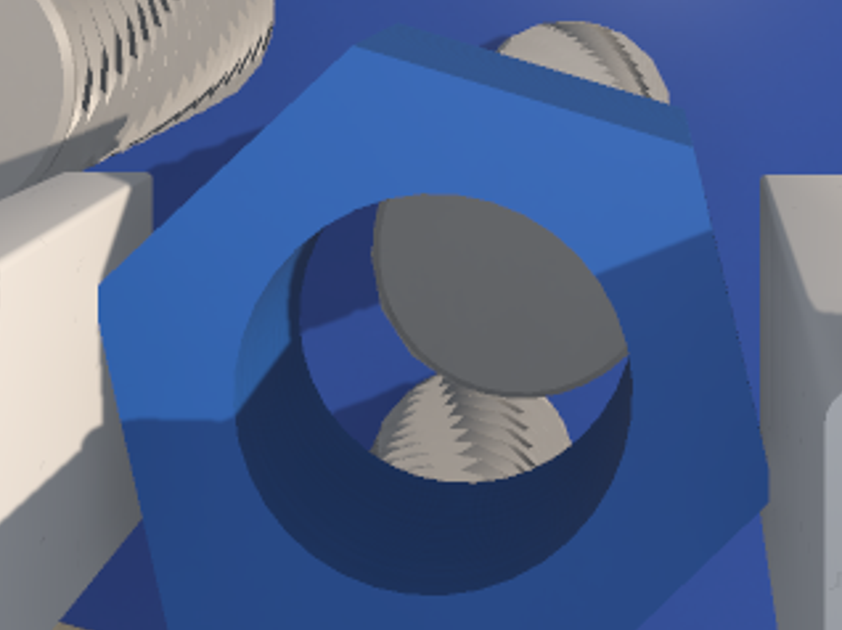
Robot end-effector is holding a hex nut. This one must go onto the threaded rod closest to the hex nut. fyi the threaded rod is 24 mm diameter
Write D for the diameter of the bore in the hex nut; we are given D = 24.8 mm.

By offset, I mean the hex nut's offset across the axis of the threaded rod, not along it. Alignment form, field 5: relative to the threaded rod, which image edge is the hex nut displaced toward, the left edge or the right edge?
Left edge
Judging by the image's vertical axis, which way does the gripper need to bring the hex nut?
Up
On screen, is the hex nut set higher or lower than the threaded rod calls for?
lower
